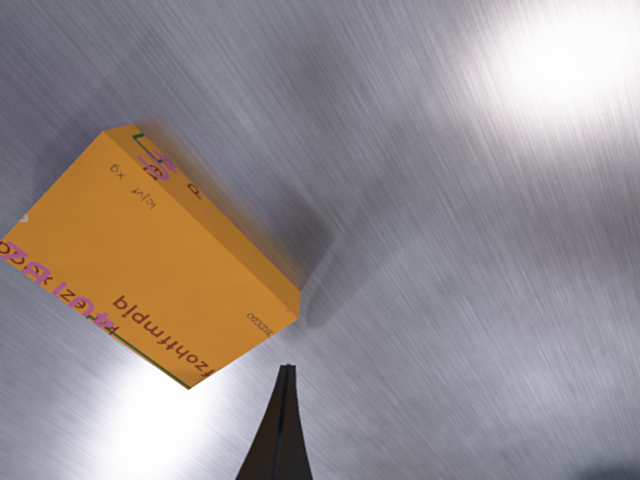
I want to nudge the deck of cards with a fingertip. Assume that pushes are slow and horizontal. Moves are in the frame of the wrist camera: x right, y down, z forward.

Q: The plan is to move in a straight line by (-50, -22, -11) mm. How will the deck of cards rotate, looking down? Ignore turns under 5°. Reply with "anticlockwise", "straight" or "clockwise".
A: clockwise

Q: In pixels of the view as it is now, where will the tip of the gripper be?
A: (167, 331)

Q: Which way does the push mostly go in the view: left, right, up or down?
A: left

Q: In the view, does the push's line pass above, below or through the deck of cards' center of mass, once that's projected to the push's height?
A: Below it

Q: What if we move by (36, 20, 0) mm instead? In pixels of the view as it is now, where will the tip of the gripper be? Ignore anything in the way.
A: (367, 417)

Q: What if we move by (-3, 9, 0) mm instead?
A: (281, 392)

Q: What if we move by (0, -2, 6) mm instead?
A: (289, 363)
